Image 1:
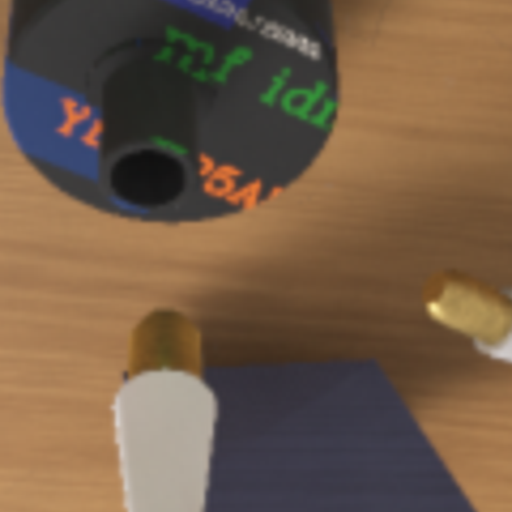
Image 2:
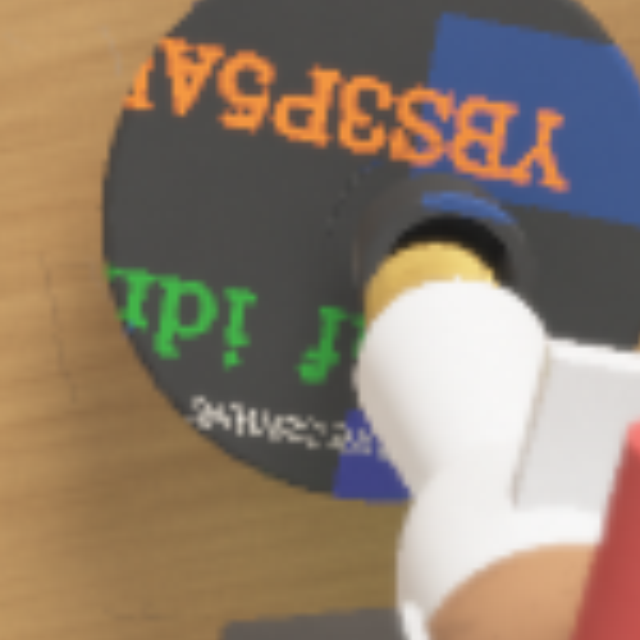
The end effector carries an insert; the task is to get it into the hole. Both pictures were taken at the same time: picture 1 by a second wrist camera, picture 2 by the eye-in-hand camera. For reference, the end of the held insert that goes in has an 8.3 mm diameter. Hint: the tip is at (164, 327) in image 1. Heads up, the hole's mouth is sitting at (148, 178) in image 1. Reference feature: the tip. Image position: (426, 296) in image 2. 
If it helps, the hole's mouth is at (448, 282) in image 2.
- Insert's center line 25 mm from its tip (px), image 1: (165, 484)
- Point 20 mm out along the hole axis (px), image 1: (146, 304)
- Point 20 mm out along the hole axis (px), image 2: (472, 329)
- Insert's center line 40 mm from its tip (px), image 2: (523, 573)
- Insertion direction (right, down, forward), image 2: [-0.02, -0.26, 0.96]
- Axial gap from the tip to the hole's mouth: 21 mm
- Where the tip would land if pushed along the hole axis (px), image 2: (406, 251)
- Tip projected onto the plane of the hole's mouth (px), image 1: (165, 196)
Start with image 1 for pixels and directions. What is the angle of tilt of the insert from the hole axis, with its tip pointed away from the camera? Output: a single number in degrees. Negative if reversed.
+10
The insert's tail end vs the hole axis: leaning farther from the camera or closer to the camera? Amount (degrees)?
Closer, 10 degrees
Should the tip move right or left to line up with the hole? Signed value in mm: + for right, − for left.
-2
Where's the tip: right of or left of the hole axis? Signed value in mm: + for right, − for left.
+2
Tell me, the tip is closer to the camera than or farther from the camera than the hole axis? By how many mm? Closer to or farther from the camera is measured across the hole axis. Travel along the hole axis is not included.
Farther, 3 mm
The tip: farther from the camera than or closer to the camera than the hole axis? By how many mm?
Farther, 3 mm
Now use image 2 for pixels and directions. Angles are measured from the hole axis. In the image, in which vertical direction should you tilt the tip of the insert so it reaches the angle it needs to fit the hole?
Down
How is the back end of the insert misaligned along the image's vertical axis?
Tilted down
